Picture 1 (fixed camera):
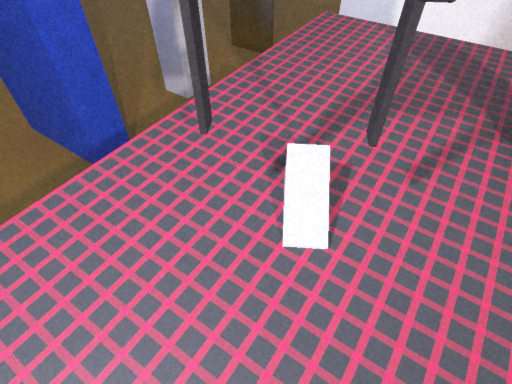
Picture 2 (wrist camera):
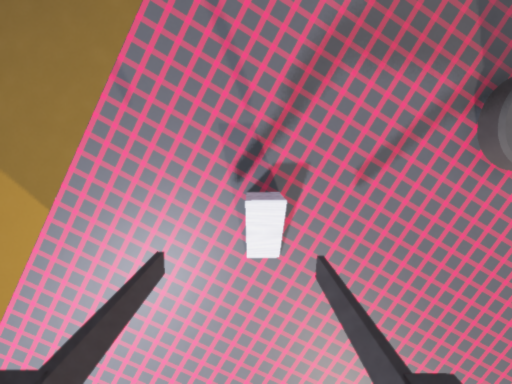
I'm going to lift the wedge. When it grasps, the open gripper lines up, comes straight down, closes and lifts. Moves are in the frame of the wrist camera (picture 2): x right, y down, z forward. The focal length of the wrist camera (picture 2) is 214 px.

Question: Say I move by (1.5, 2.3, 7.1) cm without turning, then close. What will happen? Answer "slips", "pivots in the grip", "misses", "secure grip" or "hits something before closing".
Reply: misses

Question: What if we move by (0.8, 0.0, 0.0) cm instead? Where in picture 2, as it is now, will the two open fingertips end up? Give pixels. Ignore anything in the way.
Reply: (177, 262) and (327, 265)

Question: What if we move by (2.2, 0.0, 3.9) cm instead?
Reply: (212, 246) and (328, 249)

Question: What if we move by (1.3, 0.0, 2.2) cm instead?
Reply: (196, 252) and (324, 255)

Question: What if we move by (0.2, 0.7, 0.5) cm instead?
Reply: (171, 270) and (316, 273)

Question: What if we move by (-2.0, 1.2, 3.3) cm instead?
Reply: (158, 263) and (279, 265)

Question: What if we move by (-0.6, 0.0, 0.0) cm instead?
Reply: (155, 261) and (305, 265)

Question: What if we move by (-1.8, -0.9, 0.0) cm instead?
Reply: (136, 247) and (287, 251)

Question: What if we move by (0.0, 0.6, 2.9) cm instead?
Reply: (181, 256) and (305, 259)
